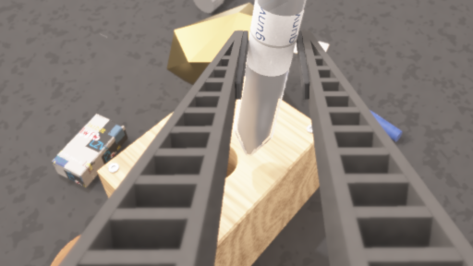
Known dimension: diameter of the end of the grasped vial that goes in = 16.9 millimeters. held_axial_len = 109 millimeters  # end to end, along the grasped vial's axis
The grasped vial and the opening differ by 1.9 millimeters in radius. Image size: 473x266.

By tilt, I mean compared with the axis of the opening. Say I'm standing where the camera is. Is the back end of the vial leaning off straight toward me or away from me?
Away

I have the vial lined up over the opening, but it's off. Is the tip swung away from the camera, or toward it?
Toward the camera.

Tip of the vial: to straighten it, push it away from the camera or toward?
Away

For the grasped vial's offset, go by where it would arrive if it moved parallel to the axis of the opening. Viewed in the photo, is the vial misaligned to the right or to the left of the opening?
Right

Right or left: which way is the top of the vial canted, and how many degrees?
Right, 10 degrees

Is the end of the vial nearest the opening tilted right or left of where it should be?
left

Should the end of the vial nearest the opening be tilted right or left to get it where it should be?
right

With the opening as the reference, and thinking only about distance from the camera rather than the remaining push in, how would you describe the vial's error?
Closer to the camera than the target
